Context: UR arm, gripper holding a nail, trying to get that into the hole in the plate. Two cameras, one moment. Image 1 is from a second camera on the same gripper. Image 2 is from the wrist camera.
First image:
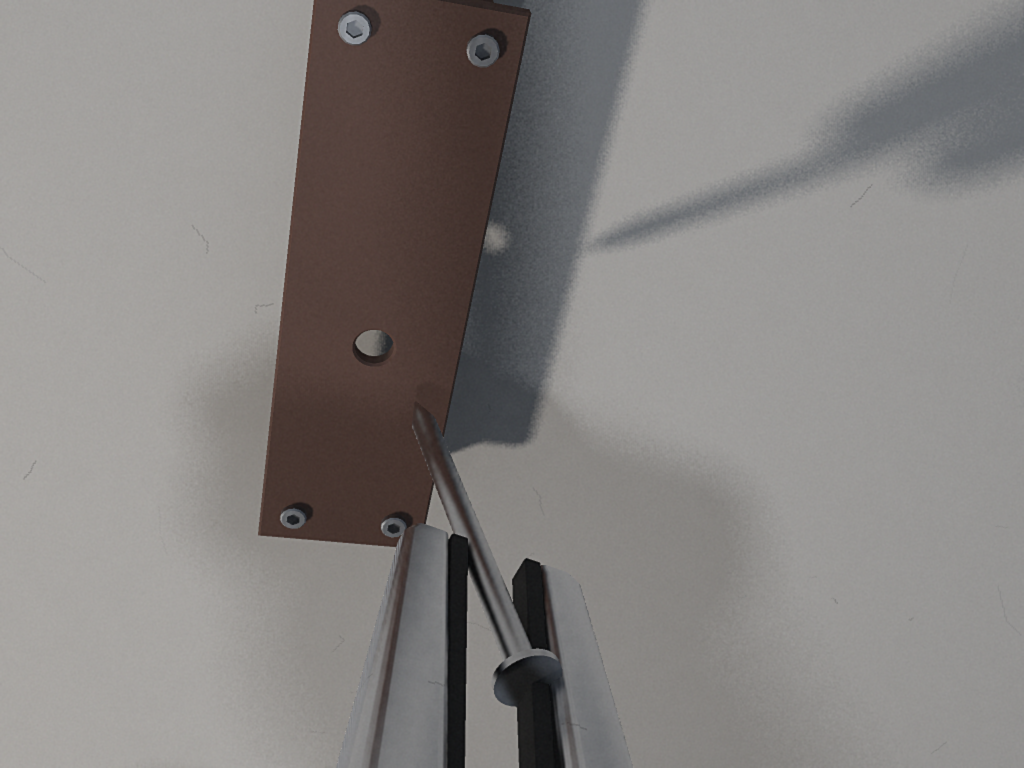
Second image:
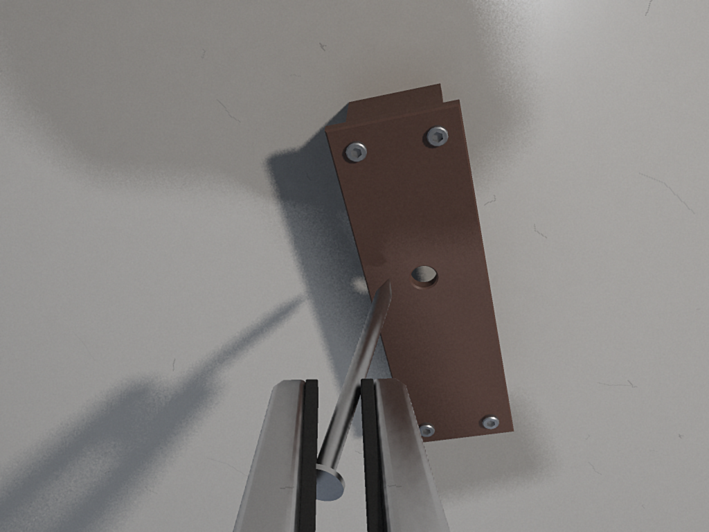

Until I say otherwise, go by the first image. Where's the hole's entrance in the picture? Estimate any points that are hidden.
(374,347)
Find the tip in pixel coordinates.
(415,402)
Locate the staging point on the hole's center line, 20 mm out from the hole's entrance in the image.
(374,422)
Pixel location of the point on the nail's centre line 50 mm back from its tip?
(512,641)
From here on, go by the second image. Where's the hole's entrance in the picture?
(423,277)
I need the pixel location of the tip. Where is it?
(388,279)
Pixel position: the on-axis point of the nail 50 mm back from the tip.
(329,456)
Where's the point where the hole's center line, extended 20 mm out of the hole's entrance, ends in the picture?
(425,332)
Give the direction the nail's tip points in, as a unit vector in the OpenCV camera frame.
[0.24, -0.58, 0.77]
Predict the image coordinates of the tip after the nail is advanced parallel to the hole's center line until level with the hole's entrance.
(389,264)
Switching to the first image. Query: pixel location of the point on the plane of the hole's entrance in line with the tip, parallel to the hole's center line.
(414,381)
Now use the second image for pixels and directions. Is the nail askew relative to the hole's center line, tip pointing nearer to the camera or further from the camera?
Nearer
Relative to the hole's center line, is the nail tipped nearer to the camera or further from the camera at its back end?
Further
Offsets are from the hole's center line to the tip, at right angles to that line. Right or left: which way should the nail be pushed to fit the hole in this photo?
It should be pushed to the right.
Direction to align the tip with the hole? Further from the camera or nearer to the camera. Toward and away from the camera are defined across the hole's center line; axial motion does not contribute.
Further
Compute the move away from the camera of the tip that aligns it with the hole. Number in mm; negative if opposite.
3.7
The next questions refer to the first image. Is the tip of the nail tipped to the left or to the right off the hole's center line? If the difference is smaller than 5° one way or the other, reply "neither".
Left
